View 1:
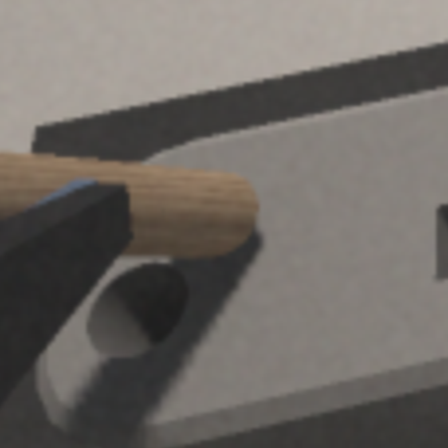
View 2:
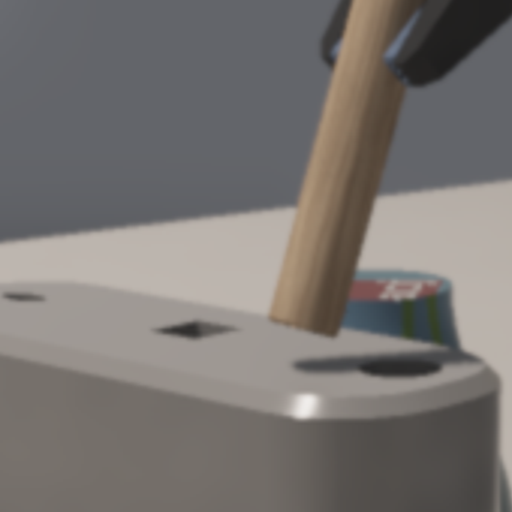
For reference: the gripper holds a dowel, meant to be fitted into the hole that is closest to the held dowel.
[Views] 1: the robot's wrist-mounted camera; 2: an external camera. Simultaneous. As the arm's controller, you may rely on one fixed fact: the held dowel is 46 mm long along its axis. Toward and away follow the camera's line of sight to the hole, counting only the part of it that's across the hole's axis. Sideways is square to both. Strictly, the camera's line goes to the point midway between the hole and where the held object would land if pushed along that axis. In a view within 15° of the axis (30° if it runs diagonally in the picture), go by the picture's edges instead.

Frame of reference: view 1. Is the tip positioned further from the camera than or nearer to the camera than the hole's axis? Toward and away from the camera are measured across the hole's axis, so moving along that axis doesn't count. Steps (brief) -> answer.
View 1: tip at [220, 214], hole at [137, 309]
View 2: tip at [302, 330], hole at [399, 368]
Let g be the gap along the axis, d the offset away from view 1's camera, and s the offset downward in view 1
s ≈ -10.1 mm
In view 1 it looks 0.0 mm out along the axis: 0.59 g + 0.81 d + 0.04 s = 0.0
In view 2 it looks 4.1 mm out along the axis: 0.98 g - 0.22 d + 0.02 s = 4.1
Solving: g = 3.9 mm, d = -2.3 mm
So: nearer
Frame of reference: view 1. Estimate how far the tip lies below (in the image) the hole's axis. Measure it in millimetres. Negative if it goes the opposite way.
-10.1
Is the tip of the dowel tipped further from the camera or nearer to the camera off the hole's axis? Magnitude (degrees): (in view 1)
further, 11 degrees
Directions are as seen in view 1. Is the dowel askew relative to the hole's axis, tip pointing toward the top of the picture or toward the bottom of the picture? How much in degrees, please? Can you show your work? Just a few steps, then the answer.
Tip at [220, 214]
20 mm back along its center line: [87, 208]
If it were straight, that would be at [107, 124]
The difference has a component of 81.0 px toward the bottom of the picture
At about 14.09 px/mm, that's 81.0 / 14.09 = 5.7 mm
Its rear end leans asin(5.7 / 20) = 17° that way, so its tip points toward the top of the picture
So: up, 17 degrees
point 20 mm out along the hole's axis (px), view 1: [13, 231]
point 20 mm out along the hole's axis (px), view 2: [401, 175]
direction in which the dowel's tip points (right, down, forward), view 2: [-0.26, 0.95, 0.16]
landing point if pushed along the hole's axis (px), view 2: [302, 366]
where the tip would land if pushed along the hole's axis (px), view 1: [239, 229]
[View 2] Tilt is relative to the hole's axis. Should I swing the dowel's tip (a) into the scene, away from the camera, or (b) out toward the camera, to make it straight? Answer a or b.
a
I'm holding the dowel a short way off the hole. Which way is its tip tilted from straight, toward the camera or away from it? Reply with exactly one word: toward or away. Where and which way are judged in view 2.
toward
